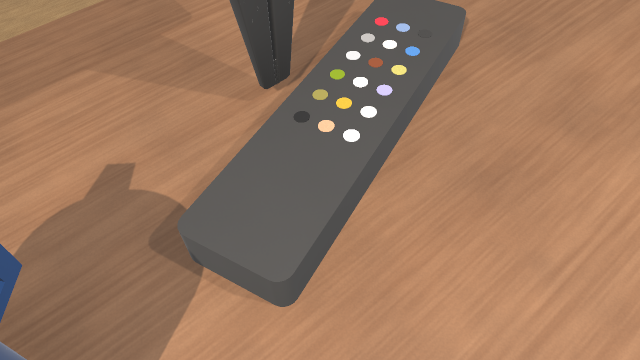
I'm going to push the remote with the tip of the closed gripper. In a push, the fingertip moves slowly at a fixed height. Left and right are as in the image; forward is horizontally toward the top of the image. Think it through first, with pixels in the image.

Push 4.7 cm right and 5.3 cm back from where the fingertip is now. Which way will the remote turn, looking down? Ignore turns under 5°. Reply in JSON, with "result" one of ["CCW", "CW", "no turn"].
Center of mass: (348, 114)
Path: (275, 81) to (380, 161)
Looking along the push, its line passes 1.1 cm right of the center of mass.
Pushing on the right turns it counterclockwise.
Answer: {"result": "CCW"}
